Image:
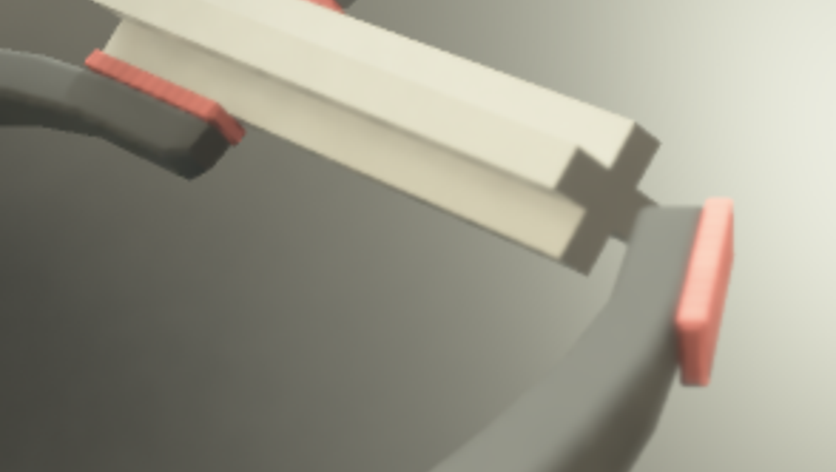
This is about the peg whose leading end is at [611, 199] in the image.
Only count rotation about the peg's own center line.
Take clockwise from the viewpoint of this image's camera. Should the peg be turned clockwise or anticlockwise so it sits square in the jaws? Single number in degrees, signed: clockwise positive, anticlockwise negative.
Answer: 12
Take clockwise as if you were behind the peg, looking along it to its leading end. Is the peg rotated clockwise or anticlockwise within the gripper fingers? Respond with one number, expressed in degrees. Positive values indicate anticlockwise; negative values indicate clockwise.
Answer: -12
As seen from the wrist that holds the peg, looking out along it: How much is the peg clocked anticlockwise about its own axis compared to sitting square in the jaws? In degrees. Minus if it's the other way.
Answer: -12
